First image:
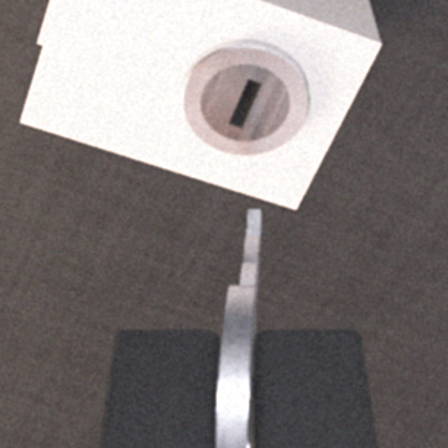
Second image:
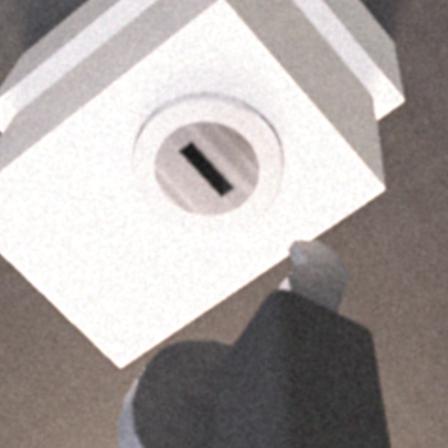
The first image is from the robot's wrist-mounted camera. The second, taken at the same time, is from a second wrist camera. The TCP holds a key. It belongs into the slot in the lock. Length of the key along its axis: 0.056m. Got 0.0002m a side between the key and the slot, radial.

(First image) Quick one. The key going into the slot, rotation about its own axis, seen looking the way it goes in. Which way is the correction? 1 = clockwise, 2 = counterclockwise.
1

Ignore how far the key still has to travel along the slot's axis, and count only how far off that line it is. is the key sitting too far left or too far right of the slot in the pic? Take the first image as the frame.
too far right

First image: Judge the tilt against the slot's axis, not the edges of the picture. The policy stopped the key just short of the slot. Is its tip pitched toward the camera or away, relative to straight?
Its tip is pitched away from the camera.

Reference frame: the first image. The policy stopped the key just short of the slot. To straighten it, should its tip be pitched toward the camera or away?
Its tip should be pitched toward the camera.

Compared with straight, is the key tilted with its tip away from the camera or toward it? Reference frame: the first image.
It's tilted with its tip away from the camera.

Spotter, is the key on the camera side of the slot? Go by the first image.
No

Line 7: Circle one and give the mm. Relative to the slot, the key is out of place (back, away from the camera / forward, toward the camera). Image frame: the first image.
Back, away from the camera, 17.5 mm

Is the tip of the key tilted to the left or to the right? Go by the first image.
The tip is tilted to the right.

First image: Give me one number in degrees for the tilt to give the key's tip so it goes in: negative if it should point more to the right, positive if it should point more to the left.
+3°

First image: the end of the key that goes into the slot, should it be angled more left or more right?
left
